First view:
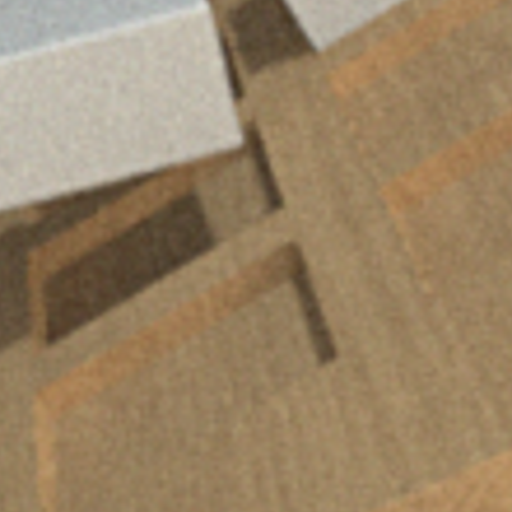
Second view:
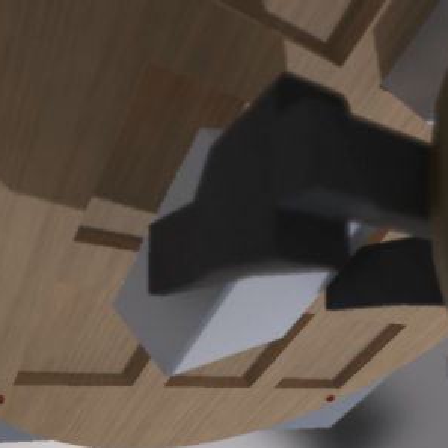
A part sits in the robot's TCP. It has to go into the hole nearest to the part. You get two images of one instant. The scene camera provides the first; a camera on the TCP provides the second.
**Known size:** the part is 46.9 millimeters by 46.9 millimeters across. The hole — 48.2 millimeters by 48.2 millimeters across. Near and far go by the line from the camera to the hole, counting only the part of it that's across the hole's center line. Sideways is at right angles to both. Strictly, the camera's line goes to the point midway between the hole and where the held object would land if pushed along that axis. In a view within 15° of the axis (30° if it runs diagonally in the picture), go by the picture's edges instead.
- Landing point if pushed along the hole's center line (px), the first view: [148, 228]
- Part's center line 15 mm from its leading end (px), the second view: [256, 262]
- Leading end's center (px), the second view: [217, 220]
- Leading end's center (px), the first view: [91, 142]
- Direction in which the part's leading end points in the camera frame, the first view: [0.23, 0.90, 0.38]
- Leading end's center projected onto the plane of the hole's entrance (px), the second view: [189, 178]
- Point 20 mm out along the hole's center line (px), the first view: [86, 137]
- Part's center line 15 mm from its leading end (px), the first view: [68, 59]
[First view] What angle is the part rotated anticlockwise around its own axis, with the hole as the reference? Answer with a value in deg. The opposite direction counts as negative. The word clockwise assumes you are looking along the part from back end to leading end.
2
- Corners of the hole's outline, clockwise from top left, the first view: [27, 254], [254, 118], [285, 206], [32, 357]
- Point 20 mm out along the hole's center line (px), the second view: [216, 230]
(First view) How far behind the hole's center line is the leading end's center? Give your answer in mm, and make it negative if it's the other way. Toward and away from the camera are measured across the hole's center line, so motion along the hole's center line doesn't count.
1.7
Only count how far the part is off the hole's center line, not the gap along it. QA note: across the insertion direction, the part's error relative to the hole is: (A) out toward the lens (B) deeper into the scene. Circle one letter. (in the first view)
B
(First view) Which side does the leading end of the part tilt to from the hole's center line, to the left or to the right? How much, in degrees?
17° left
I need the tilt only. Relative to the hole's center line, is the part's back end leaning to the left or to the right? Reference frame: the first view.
Right
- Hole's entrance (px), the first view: [148, 232]
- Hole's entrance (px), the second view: [186, 183]
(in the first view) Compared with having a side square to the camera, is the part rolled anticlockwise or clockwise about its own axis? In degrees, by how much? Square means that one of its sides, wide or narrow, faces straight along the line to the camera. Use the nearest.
0°
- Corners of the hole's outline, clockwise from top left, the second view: [148, 62], [304, 124], [212, 264], [73, 241]
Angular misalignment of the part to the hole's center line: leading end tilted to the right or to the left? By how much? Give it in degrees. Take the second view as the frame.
9° left
